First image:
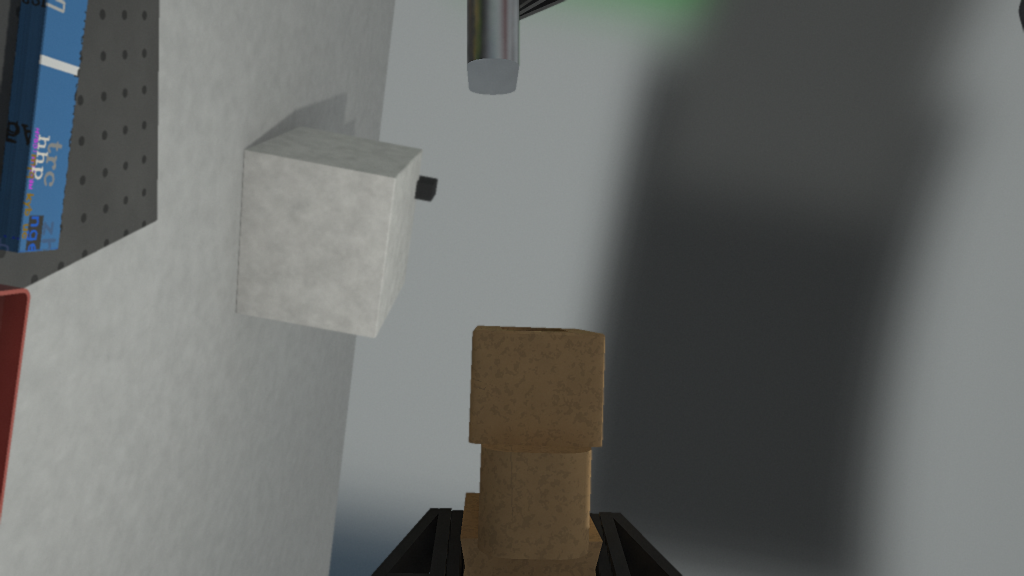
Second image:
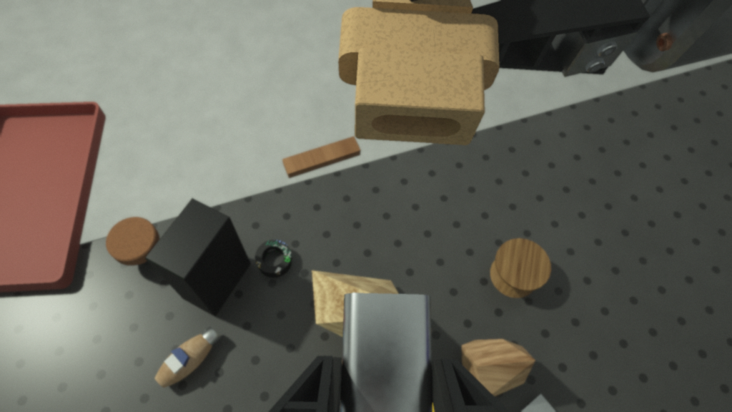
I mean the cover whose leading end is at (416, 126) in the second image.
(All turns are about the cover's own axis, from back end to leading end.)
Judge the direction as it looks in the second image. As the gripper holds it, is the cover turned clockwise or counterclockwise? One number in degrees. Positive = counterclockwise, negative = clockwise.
0
